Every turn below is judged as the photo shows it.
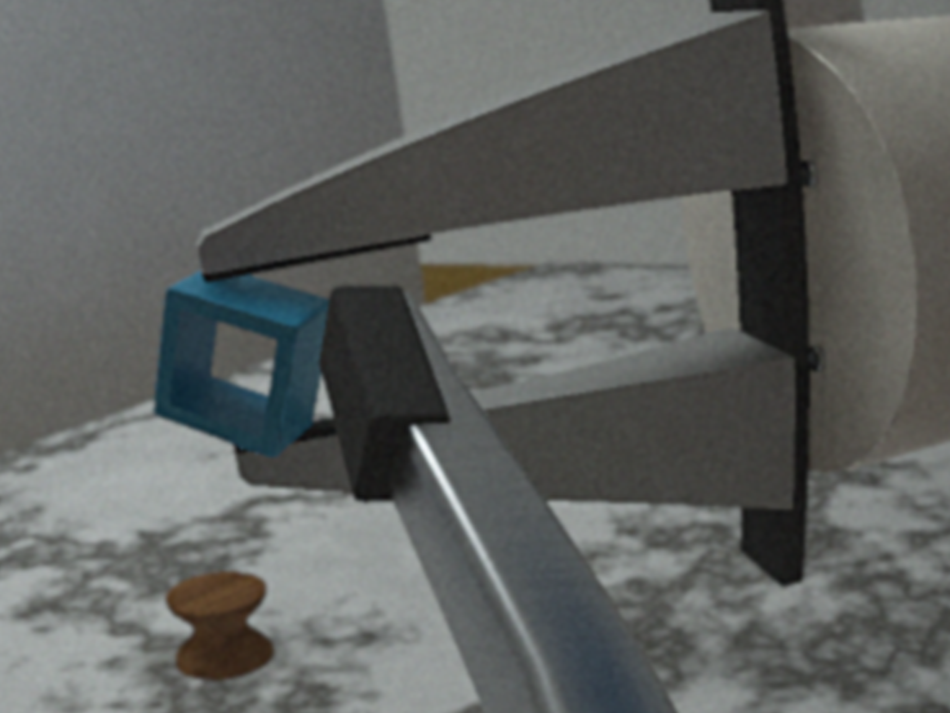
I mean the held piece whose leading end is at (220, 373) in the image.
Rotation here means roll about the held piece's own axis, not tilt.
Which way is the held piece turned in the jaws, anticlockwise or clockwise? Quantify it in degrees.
18.9° clockwise

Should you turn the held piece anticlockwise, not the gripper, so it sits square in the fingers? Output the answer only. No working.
yes
